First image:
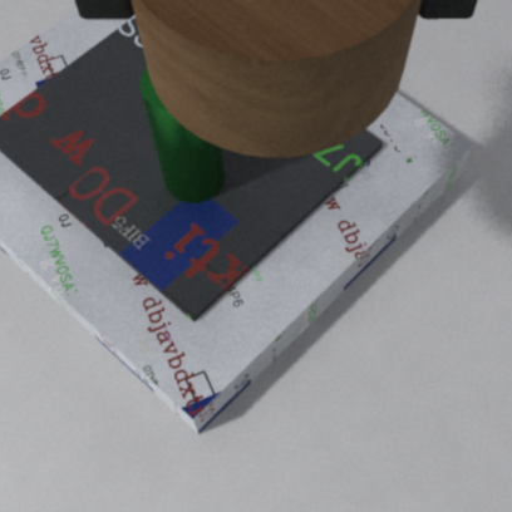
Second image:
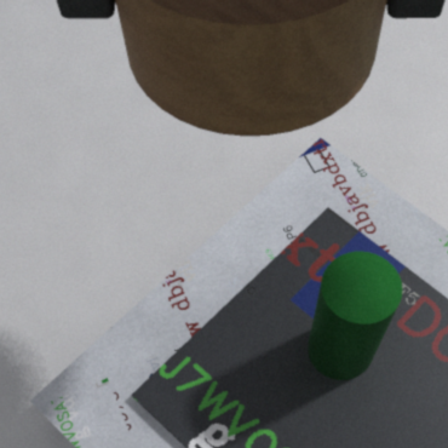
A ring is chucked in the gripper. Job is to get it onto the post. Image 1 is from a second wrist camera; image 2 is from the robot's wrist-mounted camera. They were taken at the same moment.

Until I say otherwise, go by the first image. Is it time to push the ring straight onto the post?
No. Tilt the ring's rear end 3.0 degrees farther from the camera, pivoting on its bottom. Move the ring 17.8 mm left and 27.9 mm farther from the camera. Then push it straight on.
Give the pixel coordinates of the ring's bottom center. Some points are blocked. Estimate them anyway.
[276, 49]
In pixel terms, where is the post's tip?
[177, 82]
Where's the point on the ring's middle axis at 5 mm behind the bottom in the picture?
[276, 22]
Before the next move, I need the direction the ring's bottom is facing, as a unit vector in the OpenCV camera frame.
[-0.01, 0.31, 0.95]
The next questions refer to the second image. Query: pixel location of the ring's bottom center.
[251, 41]
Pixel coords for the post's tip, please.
[361, 286]
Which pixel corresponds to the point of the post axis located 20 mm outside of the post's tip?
[381, 228]
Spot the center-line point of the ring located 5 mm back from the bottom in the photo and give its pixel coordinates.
[251, 13]
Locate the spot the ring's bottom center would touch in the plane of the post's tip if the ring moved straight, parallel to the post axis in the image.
[251, 173]
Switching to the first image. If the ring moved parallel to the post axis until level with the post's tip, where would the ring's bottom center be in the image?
[276, 184]
